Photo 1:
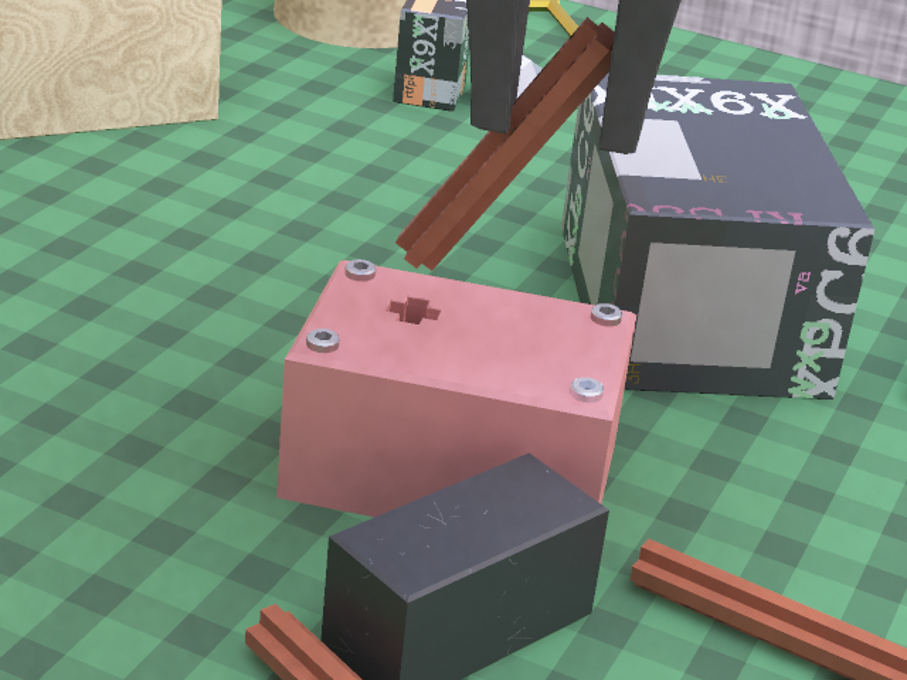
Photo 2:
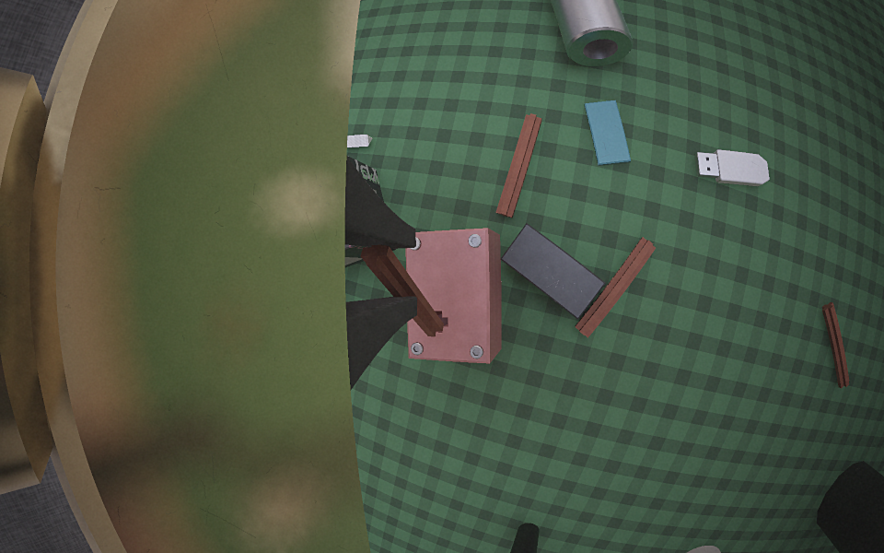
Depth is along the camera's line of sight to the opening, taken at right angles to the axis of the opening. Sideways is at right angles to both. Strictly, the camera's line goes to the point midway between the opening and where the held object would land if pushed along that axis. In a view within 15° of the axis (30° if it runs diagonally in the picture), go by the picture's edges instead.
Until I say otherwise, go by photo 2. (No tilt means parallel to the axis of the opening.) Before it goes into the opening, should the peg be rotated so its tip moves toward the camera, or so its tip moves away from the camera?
It should be rotated so its tip moves toward the camera.
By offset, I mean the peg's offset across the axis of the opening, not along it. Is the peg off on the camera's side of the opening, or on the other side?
the camera's side
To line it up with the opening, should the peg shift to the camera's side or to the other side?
the other side
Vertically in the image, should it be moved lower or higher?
Higher
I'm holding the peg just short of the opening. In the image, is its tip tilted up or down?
Down
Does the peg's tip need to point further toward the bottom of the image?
No
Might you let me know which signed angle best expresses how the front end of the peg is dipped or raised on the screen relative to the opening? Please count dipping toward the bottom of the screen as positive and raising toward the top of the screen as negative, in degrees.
+28°
